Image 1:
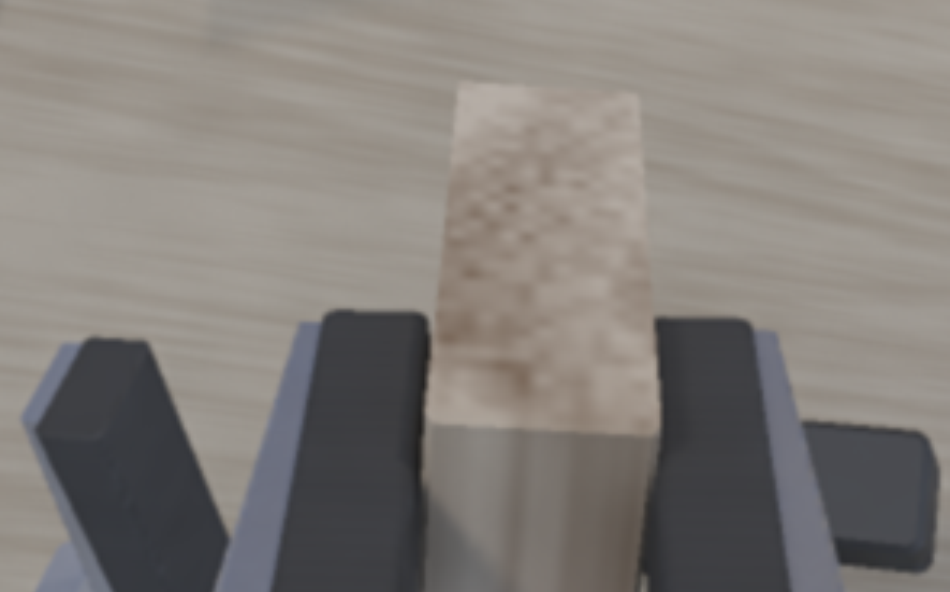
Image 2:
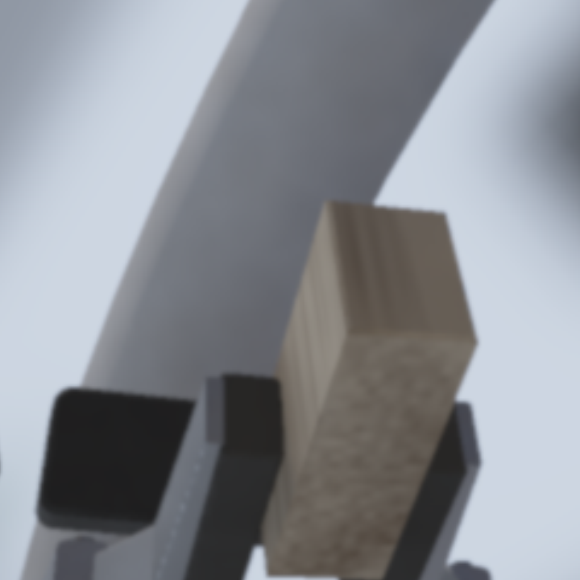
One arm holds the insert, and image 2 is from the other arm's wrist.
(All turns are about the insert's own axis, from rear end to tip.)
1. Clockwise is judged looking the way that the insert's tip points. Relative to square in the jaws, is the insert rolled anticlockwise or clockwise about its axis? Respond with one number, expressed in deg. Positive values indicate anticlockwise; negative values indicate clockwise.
-3

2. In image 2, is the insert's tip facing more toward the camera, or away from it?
Toward

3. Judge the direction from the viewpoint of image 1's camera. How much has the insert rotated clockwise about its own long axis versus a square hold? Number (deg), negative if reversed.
3
